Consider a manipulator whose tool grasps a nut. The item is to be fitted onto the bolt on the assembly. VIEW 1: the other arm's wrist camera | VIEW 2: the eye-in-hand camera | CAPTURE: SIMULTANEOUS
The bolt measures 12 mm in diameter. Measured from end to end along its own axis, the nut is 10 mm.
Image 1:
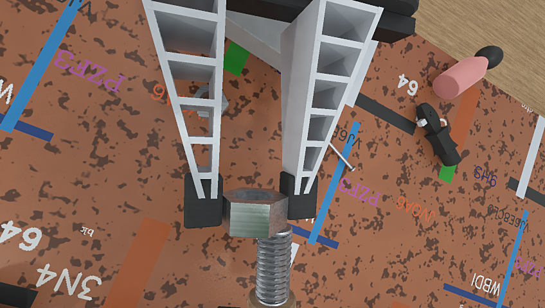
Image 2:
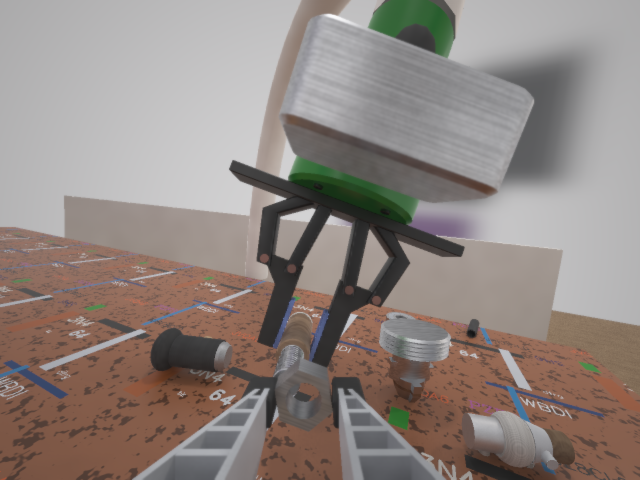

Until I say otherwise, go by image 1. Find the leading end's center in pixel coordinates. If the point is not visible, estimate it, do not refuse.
(252, 225)
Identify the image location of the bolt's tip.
(275, 226)
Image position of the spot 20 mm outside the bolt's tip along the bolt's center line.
(277, 167)
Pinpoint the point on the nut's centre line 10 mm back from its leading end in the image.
(254, 195)
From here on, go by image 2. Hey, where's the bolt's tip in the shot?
(286, 383)
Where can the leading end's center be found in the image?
(305, 385)
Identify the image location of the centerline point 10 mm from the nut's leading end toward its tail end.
(303, 400)
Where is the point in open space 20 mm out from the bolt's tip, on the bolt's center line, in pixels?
(278, 416)
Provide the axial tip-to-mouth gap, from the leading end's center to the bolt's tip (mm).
0.9
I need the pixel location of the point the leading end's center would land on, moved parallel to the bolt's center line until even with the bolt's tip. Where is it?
(305, 384)
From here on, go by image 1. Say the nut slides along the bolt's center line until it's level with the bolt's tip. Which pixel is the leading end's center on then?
(252, 228)
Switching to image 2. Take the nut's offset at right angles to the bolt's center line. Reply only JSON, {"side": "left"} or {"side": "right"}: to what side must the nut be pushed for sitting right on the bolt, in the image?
{"side": "left"}
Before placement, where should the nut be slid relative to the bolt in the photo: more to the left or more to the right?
It should be slid more to the left.
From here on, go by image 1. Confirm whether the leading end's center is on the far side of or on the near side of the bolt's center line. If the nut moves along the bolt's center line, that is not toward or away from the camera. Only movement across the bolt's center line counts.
near side
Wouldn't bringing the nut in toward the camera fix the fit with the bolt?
No
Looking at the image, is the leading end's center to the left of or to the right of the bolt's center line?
left
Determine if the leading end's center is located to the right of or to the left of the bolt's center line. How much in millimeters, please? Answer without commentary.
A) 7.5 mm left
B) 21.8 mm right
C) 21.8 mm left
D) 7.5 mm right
A
